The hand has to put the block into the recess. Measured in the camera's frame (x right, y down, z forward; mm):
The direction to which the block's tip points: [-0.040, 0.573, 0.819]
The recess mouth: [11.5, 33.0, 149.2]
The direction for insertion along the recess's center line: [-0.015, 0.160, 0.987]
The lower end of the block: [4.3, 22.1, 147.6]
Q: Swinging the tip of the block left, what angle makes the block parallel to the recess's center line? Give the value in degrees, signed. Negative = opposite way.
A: -2
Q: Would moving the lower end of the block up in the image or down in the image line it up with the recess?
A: down
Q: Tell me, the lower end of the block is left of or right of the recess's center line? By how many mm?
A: 7.2 mm left
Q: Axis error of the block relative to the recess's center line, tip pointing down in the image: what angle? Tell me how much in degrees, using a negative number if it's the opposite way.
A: 26
